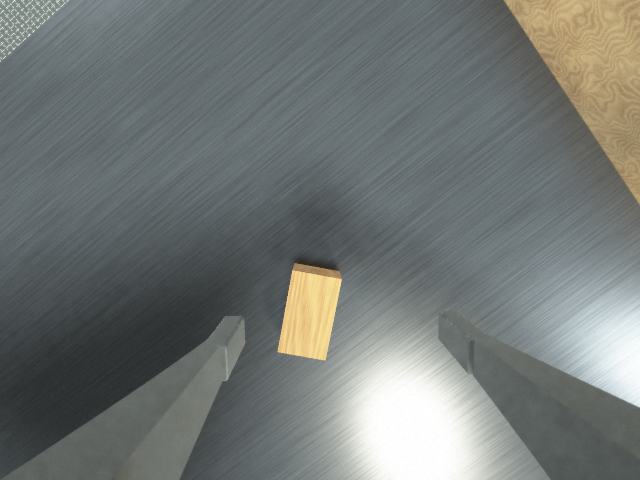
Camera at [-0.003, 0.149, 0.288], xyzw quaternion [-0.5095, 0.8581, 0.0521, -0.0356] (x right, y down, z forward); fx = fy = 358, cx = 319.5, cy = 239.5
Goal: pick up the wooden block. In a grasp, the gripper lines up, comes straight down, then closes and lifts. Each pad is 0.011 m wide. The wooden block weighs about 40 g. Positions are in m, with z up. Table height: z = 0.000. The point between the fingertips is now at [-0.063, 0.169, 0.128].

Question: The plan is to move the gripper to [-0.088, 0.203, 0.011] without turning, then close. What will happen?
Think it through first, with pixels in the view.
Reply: Open fingertips: [252, 320] and [365, 318]
Their height above the table: 0.011 m
Way in: clear.
The fingers overlap it by 0.017 m from their tips.
Width at the pads: 0.040 m
Once gripped, the pads press on it about 10° from head-on.
Weight: about 40 g
Center of mass: [309, 310], 0.009 m horizontally from the middle of where it's gripped
The pads can hold that.
Answer: It's held firmly, and lifts cleanly.

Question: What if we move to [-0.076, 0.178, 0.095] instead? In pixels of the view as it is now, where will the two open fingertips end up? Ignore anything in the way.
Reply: [253, 335] and [413, 331]

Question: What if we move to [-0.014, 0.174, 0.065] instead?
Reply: [218, 230] and [362, 227]

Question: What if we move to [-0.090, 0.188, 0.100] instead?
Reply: [249, 367] and [411, 363]

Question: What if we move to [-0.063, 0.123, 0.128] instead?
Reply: [331, 284] and [527, 279]
